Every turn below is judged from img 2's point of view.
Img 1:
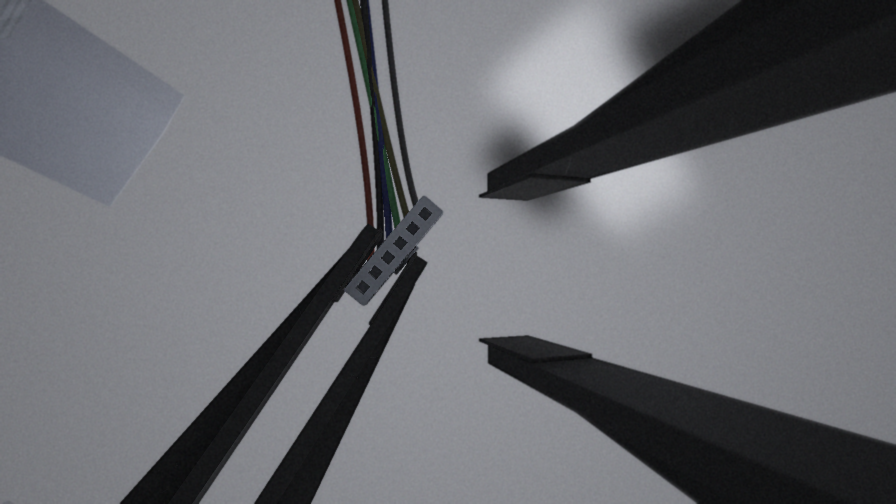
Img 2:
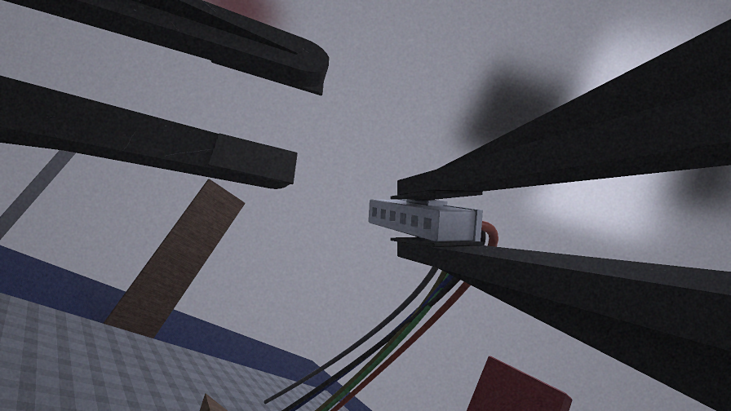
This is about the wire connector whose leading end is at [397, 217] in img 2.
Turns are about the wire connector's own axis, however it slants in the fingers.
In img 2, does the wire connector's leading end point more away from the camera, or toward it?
Toward
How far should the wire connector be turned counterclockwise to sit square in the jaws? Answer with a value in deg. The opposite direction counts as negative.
7
